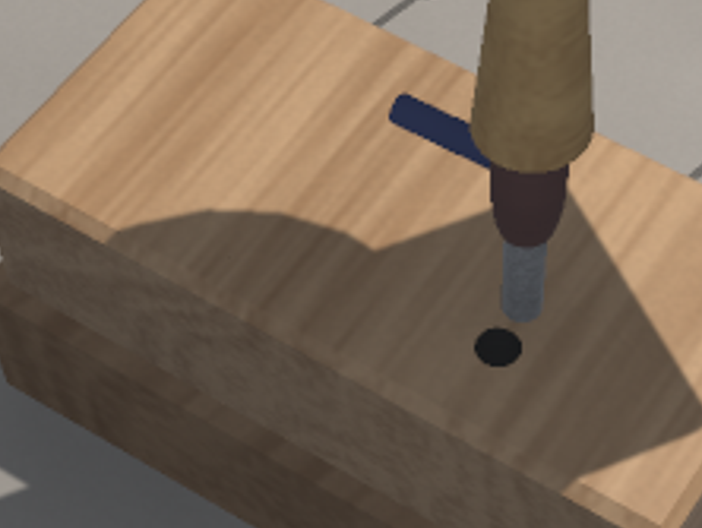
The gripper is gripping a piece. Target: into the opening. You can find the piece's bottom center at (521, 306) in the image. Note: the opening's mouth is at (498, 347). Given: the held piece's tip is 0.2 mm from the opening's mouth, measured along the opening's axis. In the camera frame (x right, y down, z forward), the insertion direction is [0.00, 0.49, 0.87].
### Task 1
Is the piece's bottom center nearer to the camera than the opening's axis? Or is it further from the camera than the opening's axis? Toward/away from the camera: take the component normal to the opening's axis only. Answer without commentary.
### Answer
Further
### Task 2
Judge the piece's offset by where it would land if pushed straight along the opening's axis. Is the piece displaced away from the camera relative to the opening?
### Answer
Yes
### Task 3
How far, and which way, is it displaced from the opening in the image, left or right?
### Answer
2 mm right
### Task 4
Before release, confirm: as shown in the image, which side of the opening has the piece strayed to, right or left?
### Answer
Right
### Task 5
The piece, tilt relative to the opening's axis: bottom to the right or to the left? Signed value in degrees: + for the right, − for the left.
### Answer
+1
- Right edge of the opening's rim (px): (522, 348)
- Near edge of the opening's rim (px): (496, 367)
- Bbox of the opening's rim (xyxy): [474, 327, 522, 367]
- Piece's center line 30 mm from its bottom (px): (535, 54)
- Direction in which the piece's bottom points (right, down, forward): [0.01, 0.52, 0.85]
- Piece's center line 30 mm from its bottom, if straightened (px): (540, 63)
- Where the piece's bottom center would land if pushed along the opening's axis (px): (521, 308)
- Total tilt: 2°
